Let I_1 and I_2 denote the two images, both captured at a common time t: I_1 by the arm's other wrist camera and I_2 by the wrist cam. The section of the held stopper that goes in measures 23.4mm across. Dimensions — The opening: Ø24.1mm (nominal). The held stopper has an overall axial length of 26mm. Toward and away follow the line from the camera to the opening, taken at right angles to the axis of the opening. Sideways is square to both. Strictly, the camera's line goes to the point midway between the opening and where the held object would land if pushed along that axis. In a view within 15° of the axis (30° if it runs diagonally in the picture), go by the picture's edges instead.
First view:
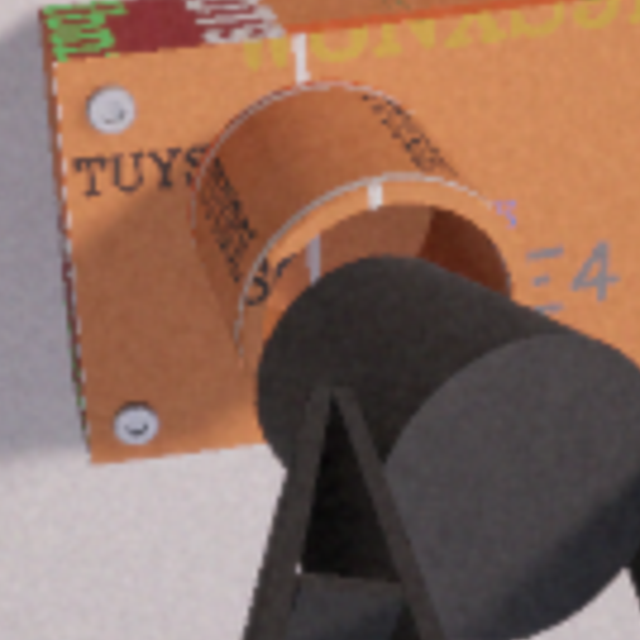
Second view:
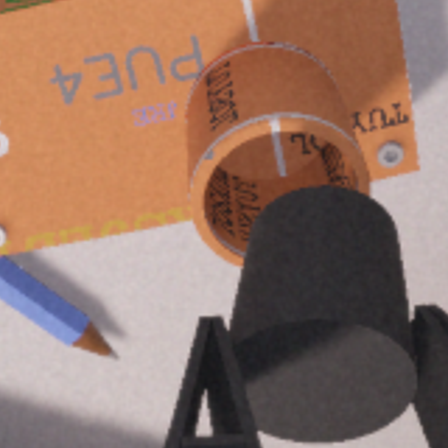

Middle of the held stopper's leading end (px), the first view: (372, 375)
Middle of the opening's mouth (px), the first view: (391, 323)
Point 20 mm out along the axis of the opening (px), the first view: (455, 430)
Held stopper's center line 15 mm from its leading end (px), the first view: (453, 439)
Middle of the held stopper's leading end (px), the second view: (323, 243)
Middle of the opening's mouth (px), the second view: (281, 200)
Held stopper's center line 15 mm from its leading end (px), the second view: (320, 319)
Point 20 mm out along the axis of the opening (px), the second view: (297, 278)
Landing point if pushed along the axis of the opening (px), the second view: (313, 201)
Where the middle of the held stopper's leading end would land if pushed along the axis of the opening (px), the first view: (340, 317)

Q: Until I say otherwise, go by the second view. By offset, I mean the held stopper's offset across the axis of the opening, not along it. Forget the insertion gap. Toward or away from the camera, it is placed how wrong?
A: Too far away from the camera

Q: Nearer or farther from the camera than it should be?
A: farther

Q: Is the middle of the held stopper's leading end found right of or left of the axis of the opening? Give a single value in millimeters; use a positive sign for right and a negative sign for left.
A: 4.7

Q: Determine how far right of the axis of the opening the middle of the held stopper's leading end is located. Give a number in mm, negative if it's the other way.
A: 4.7

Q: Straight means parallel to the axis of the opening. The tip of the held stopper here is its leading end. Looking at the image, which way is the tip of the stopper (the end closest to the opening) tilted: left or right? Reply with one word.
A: right

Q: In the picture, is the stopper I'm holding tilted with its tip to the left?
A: No

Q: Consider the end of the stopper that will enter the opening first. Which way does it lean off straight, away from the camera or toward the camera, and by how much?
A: Toward the camera, 6°
